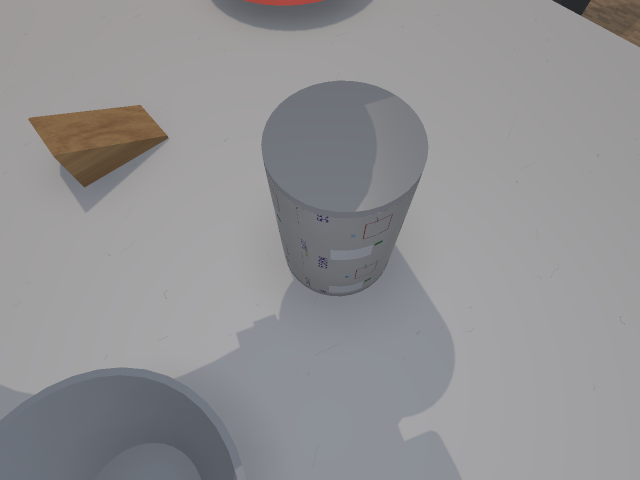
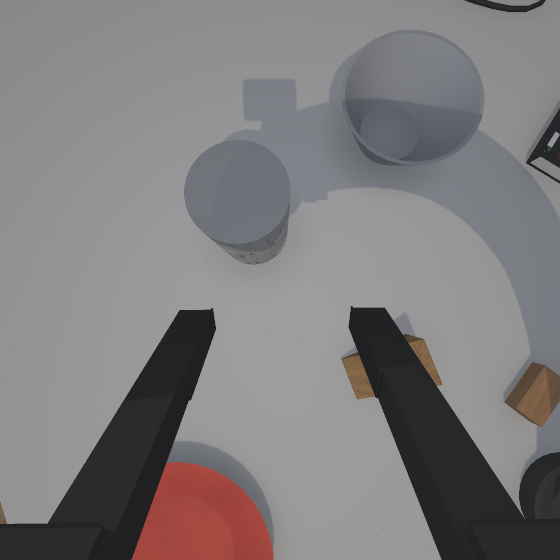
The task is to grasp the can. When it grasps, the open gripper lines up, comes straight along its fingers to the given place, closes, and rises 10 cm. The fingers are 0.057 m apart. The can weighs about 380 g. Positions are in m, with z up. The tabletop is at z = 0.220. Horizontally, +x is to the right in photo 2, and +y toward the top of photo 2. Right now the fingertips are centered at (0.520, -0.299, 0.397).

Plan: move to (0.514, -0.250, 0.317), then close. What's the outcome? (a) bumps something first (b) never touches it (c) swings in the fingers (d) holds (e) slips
a

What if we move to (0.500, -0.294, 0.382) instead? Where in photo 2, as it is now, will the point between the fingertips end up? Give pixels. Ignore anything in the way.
(240, 304)

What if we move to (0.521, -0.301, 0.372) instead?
(284, 318)

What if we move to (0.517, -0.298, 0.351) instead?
(278, 310)

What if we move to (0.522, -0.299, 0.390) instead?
(288, 316)

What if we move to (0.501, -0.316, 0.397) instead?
(237, 359)

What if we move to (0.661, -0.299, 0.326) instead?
(489, 310)

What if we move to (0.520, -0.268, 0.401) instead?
(282, 243)

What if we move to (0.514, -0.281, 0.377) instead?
(270, 280)
